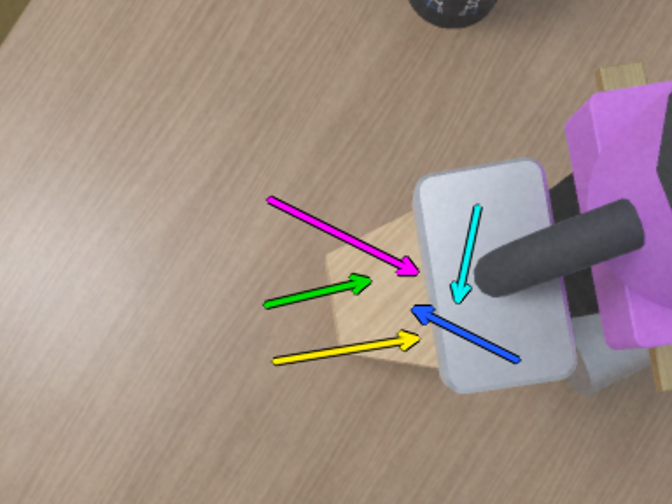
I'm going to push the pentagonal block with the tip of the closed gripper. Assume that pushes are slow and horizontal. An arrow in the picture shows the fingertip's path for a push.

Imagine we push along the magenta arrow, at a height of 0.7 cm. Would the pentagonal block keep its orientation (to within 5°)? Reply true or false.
false
